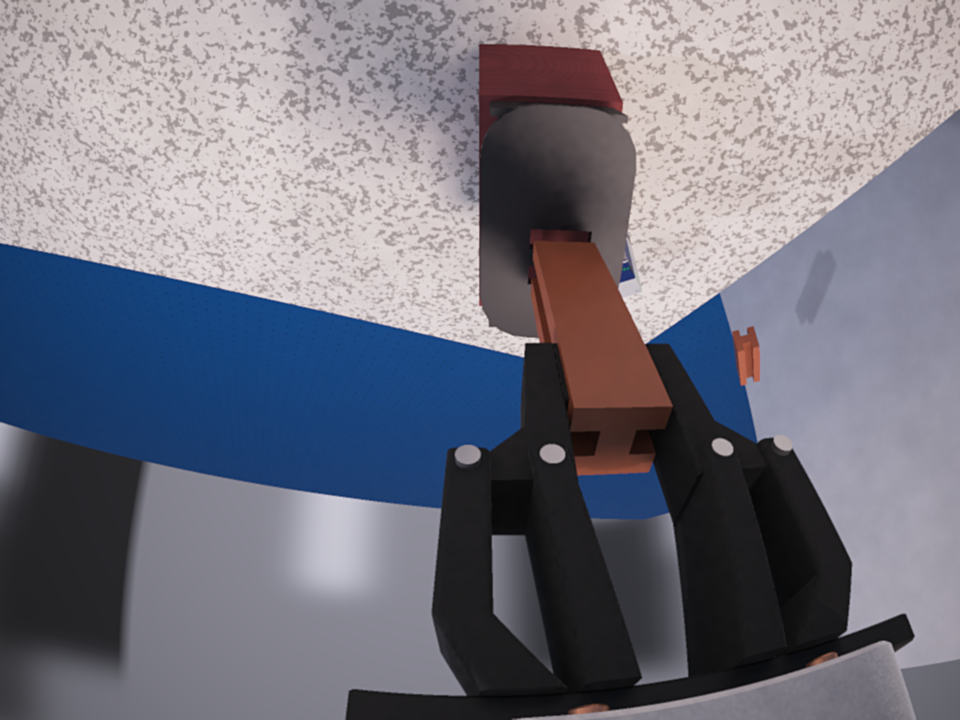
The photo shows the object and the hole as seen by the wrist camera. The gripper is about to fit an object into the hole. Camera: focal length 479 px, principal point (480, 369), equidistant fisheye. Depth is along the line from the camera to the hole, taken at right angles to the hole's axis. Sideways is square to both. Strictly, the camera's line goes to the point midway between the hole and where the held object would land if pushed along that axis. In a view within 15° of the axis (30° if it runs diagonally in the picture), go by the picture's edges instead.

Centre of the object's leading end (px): (562, 269)
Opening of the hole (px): (559, 258)
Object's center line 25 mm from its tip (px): (573, 304)
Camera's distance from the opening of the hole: 18.2 cm
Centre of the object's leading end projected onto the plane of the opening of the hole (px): (558, 259)
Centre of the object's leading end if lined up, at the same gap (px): (562, 267)

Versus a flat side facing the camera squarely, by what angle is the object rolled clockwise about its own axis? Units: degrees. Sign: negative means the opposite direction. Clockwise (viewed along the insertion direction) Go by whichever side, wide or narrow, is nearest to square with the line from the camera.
+22

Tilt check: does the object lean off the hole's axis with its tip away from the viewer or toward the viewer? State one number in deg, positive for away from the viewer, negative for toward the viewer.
0
